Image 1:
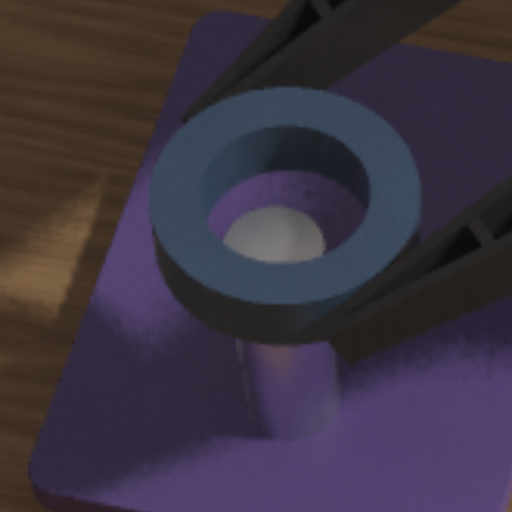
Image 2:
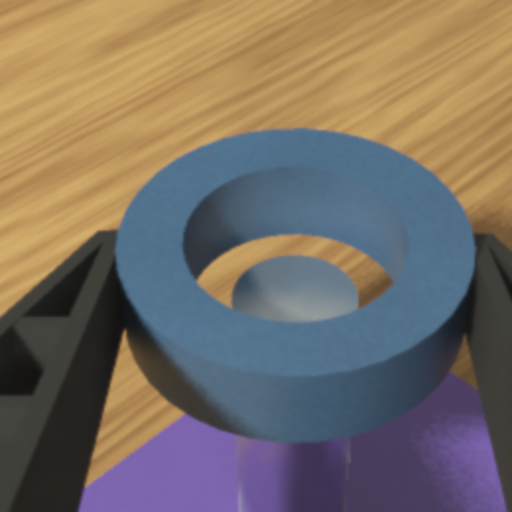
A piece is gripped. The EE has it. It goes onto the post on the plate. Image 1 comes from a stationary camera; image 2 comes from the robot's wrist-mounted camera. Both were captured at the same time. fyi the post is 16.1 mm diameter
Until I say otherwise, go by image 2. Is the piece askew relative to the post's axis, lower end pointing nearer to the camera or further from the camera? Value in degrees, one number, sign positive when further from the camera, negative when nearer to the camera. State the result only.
2
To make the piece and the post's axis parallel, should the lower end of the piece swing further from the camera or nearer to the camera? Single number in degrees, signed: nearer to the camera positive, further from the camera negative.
2
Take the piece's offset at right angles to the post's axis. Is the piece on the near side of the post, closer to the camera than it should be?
Yes
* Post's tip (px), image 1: (273, 247)
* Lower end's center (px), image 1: (288, 236)
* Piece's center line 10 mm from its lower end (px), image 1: (285, 199)
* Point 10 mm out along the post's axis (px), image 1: (268, 211)
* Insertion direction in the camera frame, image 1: [-0.03, 0.55, 0.84]
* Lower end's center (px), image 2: (295, 307)
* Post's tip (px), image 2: (294, 297)
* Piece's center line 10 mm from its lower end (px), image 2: (295, 249)
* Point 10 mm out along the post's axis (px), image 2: (295, 237)
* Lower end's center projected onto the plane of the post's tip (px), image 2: (295, 312)
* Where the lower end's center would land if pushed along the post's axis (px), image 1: (288, 240)
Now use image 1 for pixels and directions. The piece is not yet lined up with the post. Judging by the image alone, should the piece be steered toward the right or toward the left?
Toward the left
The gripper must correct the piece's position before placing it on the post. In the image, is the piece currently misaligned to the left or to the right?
To the right
